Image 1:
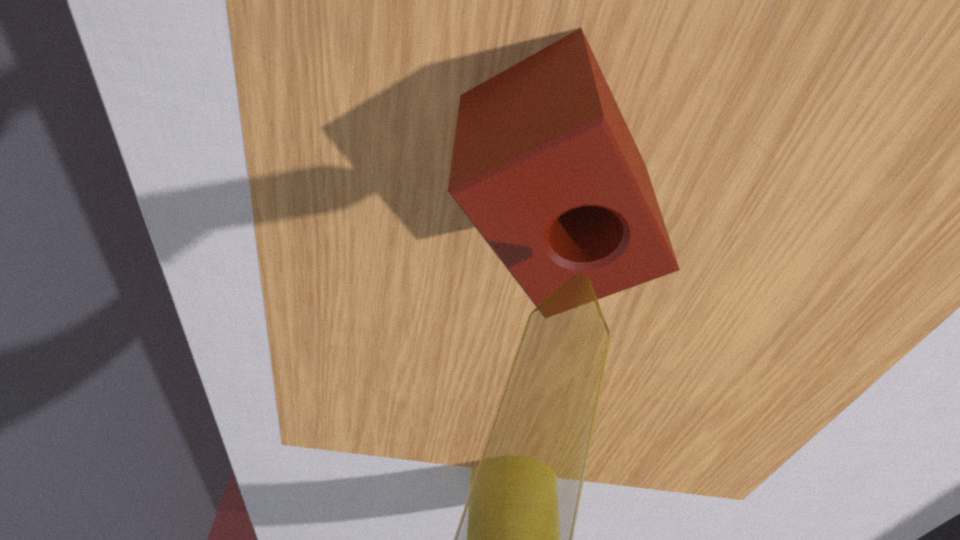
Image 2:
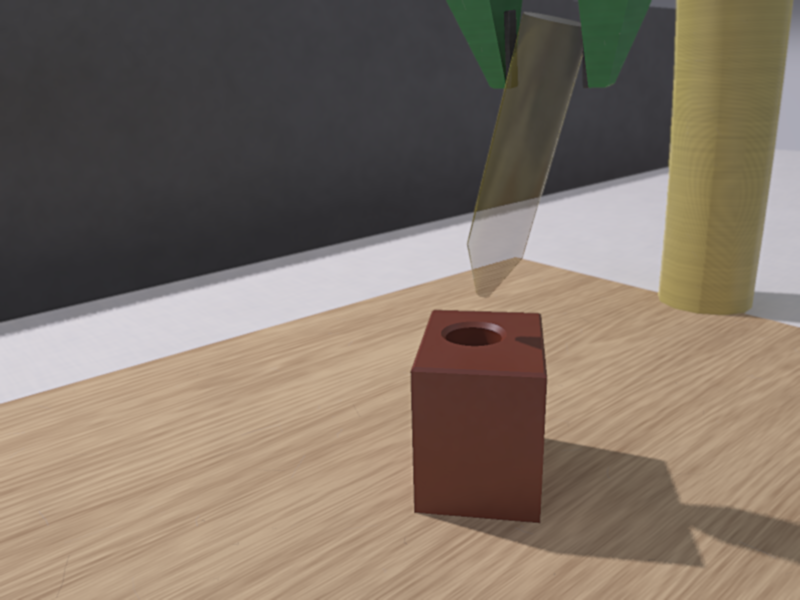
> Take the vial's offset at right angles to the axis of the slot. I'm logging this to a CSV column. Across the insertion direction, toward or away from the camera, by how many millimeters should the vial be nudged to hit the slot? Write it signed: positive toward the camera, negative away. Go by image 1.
1.1

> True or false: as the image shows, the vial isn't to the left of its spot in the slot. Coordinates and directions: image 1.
False

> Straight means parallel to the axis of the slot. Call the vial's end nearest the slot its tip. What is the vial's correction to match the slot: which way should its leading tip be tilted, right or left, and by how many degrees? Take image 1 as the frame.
Left, 15 degrees

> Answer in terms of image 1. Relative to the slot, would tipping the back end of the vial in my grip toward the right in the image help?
Yes

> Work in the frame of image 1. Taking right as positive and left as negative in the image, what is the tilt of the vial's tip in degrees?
15°

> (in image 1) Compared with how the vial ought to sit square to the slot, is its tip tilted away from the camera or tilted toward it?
Away from the camera

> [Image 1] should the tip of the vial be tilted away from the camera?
no

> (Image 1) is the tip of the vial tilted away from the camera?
yes
